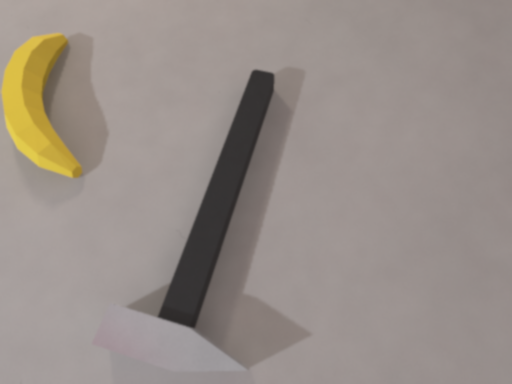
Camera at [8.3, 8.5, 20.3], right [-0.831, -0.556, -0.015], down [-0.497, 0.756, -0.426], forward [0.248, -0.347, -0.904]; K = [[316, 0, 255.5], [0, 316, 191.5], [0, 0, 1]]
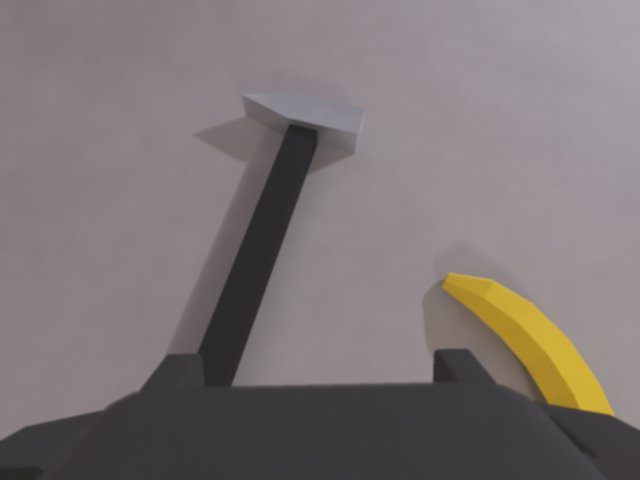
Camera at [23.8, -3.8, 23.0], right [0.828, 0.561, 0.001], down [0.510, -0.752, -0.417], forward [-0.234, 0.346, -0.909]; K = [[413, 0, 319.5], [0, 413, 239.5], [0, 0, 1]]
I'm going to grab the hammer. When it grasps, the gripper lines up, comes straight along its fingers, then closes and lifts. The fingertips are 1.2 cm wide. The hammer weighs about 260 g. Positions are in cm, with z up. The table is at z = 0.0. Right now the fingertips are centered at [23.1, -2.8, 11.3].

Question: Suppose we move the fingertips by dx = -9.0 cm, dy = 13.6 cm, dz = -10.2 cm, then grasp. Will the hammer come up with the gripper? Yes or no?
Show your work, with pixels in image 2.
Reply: Open fingertips: [274, 136] and [368, 135]
Their height above the table: 1.0 cm
Way in: clear.
The fingers overlap it by 1.2 cm from their tips.
Width at the pads: 5.1 cm
Once gripped, the pads press on it about 20° from head-on.
Weight: about 260 g
Center of mass: [305, 137]
The pads can hold that.
Answer: Yes

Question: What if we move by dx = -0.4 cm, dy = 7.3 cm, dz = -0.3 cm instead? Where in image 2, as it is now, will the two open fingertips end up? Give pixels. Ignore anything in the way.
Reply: [337, 184] and [519, 182]

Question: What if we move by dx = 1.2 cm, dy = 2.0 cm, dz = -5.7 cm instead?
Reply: [296, 368] and [448, 365]
